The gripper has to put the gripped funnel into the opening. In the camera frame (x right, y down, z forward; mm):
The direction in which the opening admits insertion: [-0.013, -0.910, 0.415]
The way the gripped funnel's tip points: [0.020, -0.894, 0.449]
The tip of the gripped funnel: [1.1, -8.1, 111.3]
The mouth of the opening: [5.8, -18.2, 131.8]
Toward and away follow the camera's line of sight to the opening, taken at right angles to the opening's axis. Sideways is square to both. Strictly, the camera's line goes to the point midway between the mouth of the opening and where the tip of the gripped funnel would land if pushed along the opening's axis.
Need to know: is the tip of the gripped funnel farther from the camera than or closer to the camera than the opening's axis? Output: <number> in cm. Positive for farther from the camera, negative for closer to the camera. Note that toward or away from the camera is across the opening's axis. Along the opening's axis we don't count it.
-1.46

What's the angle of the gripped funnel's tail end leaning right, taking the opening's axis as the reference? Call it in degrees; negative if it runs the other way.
-1.8

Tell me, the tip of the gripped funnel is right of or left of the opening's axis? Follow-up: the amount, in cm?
left, 0.44 cm

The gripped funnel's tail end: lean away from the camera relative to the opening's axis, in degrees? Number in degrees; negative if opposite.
-2.2
